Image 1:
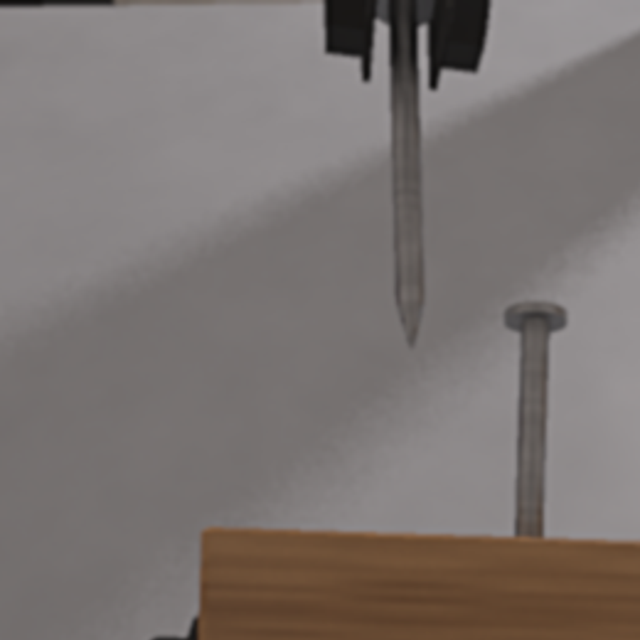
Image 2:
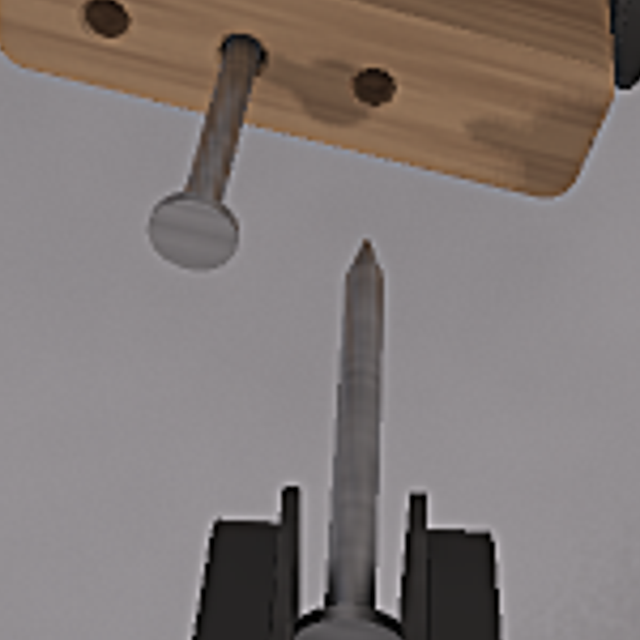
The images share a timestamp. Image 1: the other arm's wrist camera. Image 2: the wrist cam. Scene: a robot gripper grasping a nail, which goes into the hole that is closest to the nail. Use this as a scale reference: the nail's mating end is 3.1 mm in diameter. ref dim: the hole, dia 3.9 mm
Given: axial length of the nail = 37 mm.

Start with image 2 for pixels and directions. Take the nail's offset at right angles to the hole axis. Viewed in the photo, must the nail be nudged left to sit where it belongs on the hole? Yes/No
Yes
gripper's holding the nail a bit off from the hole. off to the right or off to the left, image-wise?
to the right
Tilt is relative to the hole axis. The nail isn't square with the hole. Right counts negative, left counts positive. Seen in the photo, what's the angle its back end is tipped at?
-3°
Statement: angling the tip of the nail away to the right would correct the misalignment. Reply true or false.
true
